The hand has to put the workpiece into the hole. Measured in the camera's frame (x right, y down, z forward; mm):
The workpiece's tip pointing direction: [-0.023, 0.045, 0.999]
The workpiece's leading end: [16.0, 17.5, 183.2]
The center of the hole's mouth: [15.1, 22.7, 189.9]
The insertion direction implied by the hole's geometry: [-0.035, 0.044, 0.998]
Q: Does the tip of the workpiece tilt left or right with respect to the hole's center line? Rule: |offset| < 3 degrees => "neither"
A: neither

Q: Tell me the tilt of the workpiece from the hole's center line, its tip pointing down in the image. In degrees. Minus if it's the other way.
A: 0

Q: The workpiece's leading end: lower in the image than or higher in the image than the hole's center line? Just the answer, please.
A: higher

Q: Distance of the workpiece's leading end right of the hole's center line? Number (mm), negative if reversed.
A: 1
